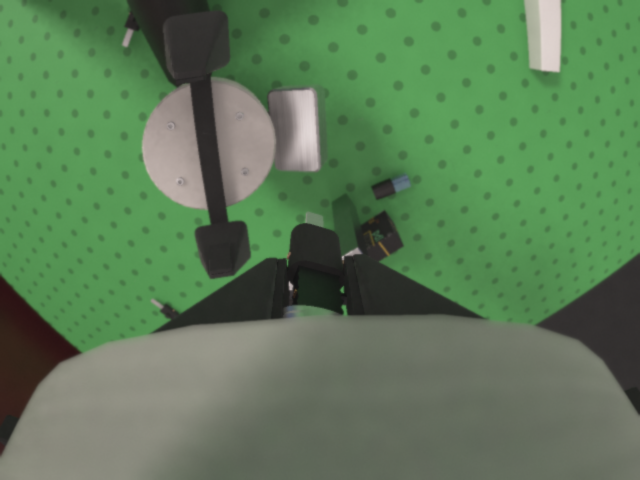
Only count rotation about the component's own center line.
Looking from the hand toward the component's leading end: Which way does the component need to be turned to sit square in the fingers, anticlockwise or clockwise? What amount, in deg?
21° anticlockwise
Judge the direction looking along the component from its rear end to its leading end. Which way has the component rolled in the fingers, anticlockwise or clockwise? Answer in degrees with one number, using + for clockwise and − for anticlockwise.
+21
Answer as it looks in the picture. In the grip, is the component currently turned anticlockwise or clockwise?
Clockwise
